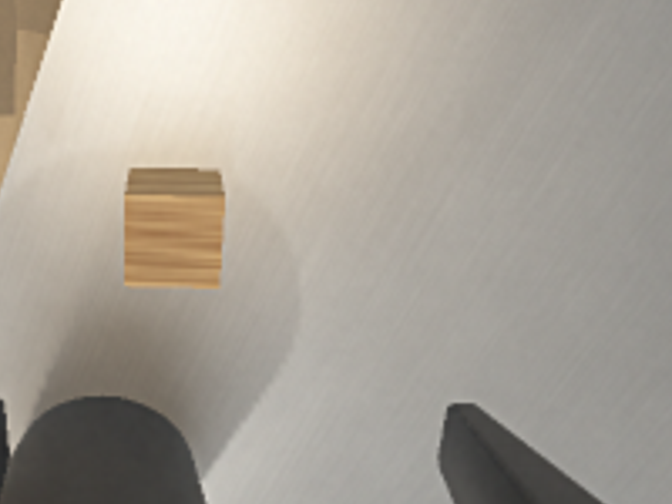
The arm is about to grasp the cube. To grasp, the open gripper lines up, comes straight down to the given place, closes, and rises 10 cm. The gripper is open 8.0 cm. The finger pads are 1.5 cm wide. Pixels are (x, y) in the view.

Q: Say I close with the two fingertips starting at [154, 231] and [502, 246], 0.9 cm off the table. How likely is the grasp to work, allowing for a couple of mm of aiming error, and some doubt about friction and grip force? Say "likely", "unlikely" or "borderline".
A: unlikely
